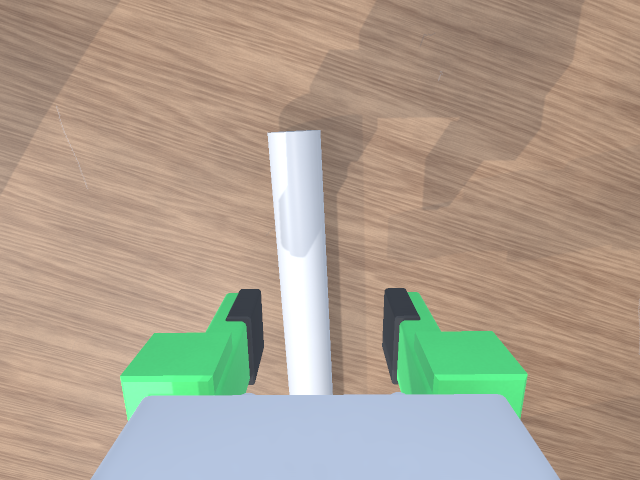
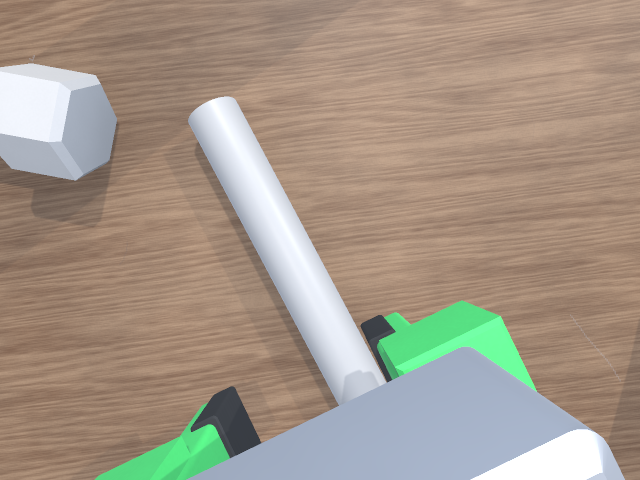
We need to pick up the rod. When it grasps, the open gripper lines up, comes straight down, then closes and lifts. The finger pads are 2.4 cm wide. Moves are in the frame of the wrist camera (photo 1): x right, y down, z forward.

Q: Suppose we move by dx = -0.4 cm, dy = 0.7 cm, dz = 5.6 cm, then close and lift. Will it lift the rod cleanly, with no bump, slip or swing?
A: Yes.

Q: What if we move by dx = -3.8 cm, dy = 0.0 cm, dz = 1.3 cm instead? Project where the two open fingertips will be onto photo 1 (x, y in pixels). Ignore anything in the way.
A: [178, 313] and [289, 312]

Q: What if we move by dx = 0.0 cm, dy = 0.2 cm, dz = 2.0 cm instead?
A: [269, 315] and [375, 314]

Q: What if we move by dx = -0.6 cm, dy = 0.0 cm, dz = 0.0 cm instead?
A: [246, 319] and [367, 318]

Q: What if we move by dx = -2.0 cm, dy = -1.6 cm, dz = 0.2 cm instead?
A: [213, 280] and [332, 279]

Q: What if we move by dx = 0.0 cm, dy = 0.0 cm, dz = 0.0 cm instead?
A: [262, 319] and [382, 318]

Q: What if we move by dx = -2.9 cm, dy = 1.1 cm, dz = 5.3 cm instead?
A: [221, 320] and [312, 319]

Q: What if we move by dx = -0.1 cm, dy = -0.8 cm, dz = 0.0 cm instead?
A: [260, 298] and [380, 297]
